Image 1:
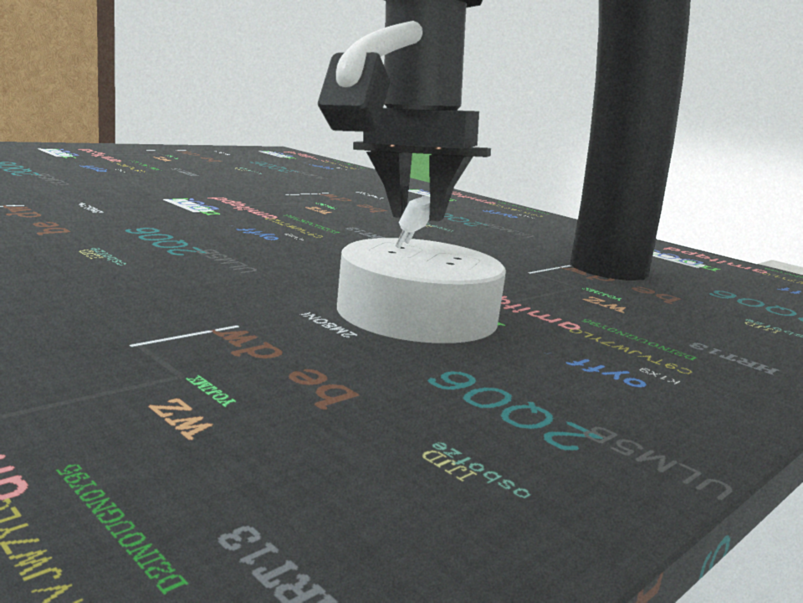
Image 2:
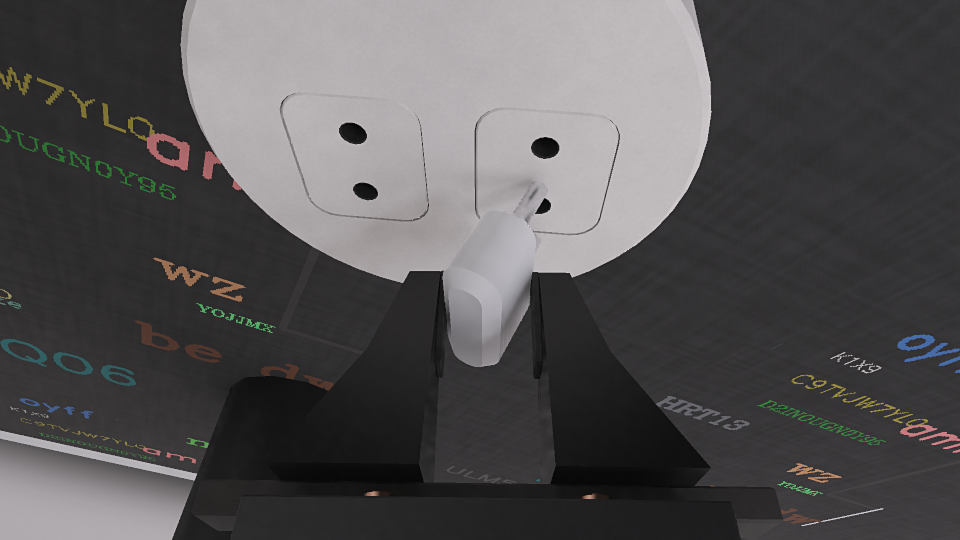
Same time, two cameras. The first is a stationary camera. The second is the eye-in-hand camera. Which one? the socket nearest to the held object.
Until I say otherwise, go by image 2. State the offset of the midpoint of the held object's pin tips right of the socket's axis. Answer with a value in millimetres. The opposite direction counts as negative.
-0.5
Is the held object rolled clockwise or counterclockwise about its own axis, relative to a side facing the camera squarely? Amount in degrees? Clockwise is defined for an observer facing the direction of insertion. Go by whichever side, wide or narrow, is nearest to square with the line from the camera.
17° counterclockwise
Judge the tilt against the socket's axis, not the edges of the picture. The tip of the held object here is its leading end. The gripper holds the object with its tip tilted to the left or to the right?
The tip is tilted to the right.
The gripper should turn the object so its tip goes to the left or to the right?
So the tip goes to the left.
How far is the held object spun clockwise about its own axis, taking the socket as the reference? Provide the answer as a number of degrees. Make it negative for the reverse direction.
-1
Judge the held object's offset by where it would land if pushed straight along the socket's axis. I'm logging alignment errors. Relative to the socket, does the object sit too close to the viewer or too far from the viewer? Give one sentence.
It sits too far from the viewer.
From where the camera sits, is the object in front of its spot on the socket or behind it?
behind
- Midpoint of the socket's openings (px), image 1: [396, 249]
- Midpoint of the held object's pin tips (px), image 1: [401, 244]
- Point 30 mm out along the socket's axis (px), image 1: [401, 209]
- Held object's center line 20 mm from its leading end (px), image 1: [413, 221]
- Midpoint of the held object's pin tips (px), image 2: [537, 213]
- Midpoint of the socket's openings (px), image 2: [541, 178]
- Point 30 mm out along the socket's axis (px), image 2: [535, 279]
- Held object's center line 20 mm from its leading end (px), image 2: [502, 270]
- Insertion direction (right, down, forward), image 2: [0.10, -0.79, 0.60]
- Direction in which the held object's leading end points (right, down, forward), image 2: [0.45, -0.71, 0.55]
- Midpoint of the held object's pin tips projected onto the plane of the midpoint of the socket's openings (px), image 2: [537, 207]
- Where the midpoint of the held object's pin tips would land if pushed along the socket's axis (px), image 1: [401, 247]
